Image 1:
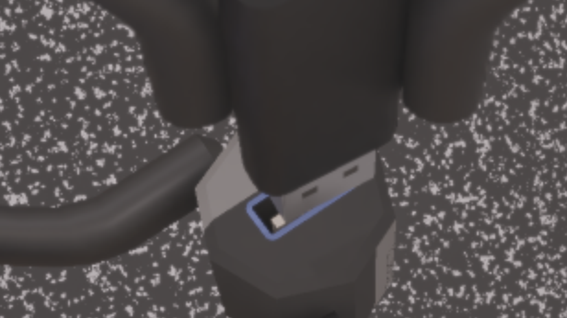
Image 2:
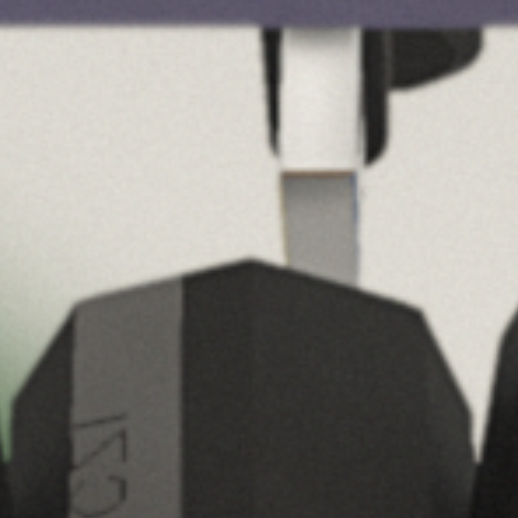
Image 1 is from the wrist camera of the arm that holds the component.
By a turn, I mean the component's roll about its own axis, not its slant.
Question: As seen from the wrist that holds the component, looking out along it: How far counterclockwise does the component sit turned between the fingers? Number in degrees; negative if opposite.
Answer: +27.6
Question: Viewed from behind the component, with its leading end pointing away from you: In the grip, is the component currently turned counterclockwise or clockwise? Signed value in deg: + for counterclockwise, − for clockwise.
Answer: +27.6
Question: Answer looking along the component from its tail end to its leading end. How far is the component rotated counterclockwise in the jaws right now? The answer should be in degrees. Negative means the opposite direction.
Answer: +27.6
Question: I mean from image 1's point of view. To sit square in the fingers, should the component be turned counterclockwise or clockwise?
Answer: Clockwise
